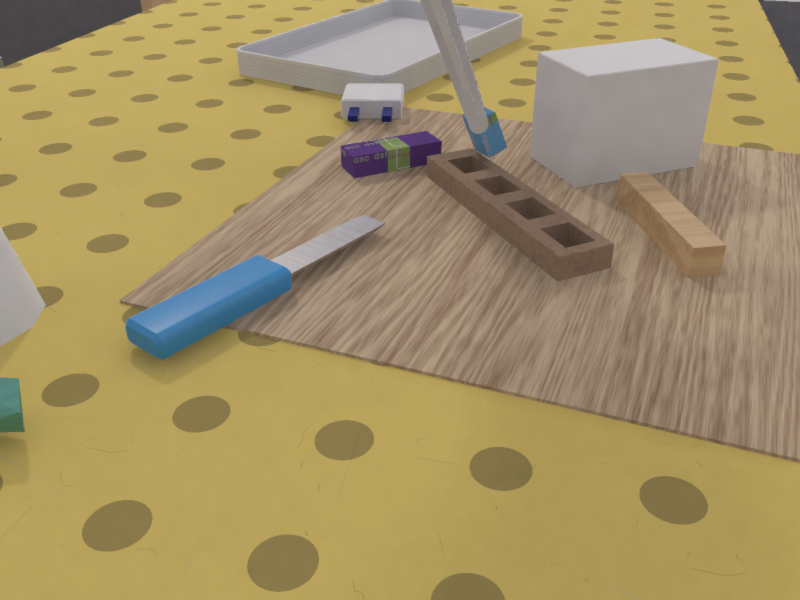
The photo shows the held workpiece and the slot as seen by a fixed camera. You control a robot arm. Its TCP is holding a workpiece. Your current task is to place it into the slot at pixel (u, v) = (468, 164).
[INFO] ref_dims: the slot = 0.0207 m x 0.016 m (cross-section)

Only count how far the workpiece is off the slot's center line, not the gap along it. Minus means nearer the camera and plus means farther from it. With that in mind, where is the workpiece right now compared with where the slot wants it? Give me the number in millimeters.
+13.4 mm

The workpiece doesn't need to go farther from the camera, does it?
No, it doesn't.

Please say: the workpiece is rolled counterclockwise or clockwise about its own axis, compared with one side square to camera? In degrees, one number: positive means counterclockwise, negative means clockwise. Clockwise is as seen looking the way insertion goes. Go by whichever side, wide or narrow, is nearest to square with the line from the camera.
21

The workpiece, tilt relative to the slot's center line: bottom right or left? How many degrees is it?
right, 21°

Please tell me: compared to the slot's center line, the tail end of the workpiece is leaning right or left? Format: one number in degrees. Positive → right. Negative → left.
-21

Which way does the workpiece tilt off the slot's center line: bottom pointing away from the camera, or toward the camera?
away

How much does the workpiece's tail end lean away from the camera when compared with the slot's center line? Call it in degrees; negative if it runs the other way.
-7

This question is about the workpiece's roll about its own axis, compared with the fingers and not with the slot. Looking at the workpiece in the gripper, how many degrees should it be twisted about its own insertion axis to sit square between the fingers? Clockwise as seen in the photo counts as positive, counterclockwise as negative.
23°

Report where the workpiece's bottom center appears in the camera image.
(491, 149)

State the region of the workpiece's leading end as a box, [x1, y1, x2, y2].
[476, 141, 505, 157]

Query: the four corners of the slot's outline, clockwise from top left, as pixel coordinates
(447, 160), (472, 155), (491, 168), (464, 173)

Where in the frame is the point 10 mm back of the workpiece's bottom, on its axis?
(485, 133)

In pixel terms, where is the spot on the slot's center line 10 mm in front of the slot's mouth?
(469, 146)

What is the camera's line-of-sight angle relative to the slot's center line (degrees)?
68°

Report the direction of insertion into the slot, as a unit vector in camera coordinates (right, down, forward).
[0.01, 0.85, 0.52]

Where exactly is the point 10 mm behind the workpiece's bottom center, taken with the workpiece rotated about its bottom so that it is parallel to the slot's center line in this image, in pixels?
(492, 132)

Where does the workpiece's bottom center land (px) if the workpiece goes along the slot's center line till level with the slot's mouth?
(490, 155)

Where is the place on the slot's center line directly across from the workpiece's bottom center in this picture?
(469, 157)
